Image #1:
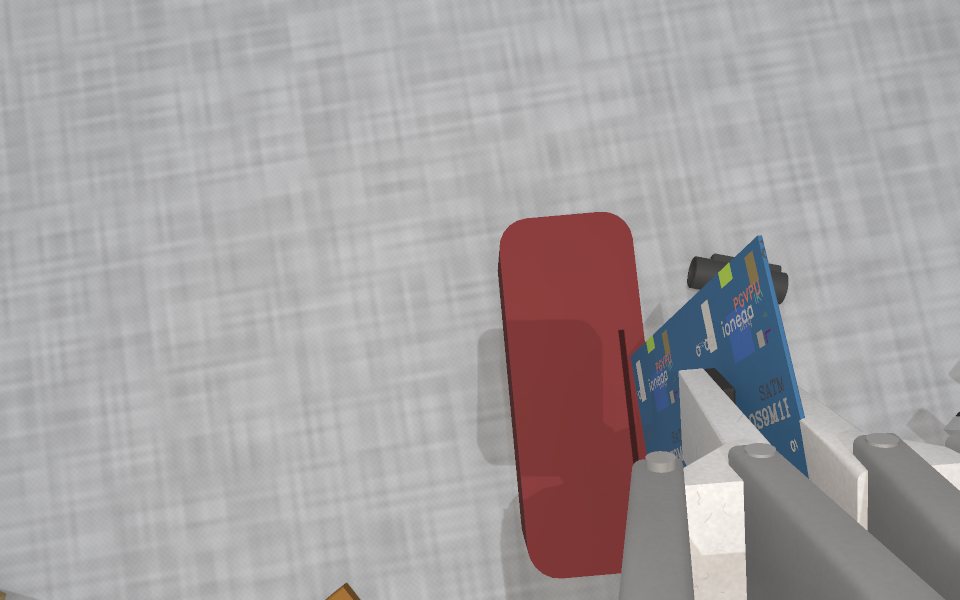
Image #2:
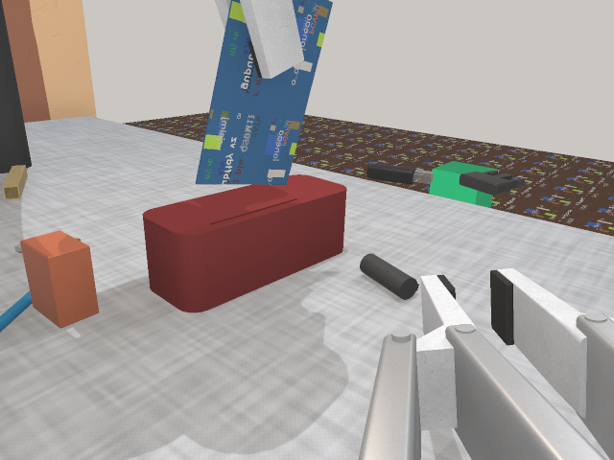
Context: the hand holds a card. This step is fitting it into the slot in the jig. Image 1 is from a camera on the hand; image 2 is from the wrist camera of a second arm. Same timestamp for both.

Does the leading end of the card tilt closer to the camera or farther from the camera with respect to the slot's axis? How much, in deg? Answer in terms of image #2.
closer, 2 degrees
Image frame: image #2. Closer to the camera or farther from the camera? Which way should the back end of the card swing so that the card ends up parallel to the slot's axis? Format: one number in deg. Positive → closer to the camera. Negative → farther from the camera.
2
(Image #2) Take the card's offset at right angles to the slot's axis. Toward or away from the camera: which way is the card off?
Toward the camera
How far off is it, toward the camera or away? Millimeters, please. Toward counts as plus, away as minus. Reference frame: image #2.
+5.6 mm
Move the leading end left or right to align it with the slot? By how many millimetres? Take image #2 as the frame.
right, 5.5 mm
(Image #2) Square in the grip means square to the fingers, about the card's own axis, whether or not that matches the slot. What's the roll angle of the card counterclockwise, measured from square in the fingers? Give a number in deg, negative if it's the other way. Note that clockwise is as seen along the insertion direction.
1
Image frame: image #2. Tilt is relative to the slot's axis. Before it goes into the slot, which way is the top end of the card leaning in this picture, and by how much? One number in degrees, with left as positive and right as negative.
-13°
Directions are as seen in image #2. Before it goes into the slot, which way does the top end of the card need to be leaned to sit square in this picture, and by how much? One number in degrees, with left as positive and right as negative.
13°
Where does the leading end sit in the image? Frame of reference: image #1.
x=647, y=448
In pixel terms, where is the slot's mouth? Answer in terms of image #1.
x=631, y=419
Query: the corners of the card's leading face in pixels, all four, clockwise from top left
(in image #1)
x=630, y=360, x=633, y=360, x=664, y=542, x=661, y=542
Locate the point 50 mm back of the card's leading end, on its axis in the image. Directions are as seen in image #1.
x=715, y=412
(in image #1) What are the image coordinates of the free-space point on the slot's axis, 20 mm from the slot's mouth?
x=644, y=420
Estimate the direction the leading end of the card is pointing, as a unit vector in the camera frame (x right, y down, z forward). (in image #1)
[-0.10, 0.33, 0.94]
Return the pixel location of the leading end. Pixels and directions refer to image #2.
x=244, y=184
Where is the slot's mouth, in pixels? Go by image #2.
x=256, y=210
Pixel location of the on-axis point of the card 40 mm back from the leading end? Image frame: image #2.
x=264, y=97
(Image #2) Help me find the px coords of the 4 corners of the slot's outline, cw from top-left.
x=209, y=223, x=295, y=198, x=297, y=199, x=212, y=224
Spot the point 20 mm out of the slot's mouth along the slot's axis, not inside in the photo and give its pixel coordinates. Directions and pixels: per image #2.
x=256, y=169
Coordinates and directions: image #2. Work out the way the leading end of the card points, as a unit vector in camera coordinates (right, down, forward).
[-0.25, 0.92, 0.30]
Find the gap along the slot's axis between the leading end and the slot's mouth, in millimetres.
14.7 mm
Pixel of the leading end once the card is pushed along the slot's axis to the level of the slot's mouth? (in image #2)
x=245, y=214
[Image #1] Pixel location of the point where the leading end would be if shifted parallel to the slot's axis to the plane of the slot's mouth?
x=637, y=445
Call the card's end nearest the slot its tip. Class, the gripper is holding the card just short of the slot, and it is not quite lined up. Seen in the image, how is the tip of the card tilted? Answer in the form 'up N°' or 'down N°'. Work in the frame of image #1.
down 12°
